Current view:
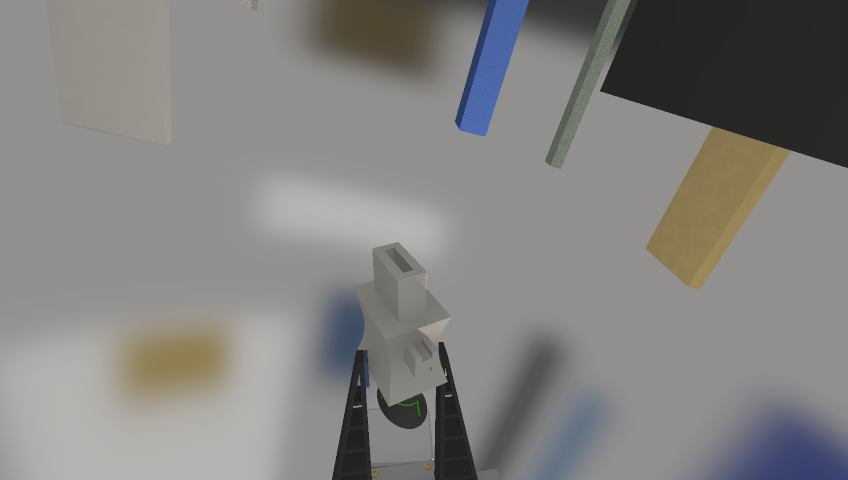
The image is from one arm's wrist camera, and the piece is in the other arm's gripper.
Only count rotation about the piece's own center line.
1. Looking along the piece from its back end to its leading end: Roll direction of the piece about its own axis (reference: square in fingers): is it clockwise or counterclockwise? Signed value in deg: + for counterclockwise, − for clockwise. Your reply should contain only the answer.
-19
